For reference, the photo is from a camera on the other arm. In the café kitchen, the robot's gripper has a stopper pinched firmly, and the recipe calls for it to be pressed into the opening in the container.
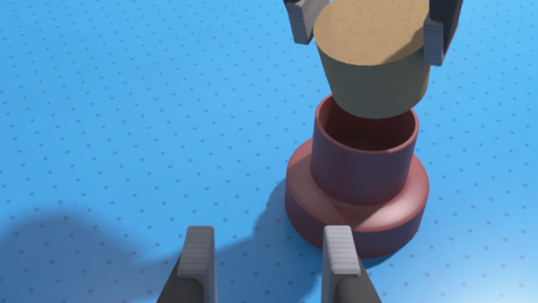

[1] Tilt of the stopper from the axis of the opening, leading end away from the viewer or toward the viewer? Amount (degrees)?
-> 9 degrees away

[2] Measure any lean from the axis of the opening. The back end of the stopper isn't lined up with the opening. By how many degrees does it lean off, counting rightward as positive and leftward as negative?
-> -11°

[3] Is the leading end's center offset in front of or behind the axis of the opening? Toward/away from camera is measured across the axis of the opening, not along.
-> in front

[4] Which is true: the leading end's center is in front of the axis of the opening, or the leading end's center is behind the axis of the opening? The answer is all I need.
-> in front
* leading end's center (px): (379,83)
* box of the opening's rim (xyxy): [318, 88, 415, 150]
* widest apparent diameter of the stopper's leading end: 97 px
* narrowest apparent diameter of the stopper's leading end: 67 px
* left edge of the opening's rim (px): (319,110)
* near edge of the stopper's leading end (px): (374,118)
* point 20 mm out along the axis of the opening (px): (374,71)
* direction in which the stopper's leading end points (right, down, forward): [0.20, 0.63, 0.75]
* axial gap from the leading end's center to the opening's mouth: 20 mm
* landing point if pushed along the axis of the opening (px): (371,128)
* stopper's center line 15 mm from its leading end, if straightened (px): (385,43)
